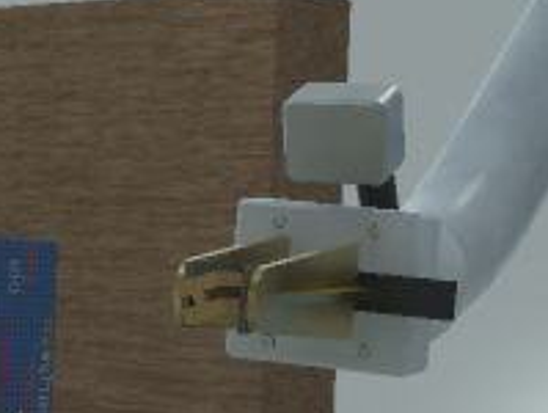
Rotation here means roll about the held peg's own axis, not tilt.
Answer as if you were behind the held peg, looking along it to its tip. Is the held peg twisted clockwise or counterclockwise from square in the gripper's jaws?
Clockwise
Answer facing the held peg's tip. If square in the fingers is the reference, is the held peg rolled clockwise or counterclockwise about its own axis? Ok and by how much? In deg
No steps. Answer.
Counterclockwise, 21°
